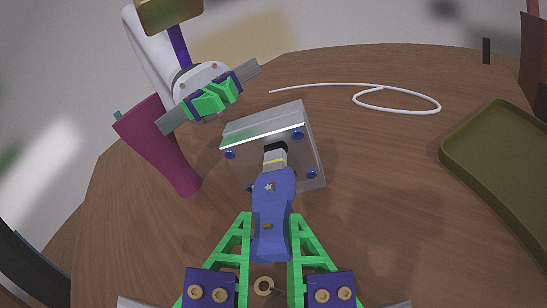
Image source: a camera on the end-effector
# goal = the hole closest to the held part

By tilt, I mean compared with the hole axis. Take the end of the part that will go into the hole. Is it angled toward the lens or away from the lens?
Toward the lens
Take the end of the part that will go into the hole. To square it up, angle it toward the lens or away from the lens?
Away from the lens
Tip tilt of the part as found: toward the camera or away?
As found, the tip is tilted 4° toward the camera.
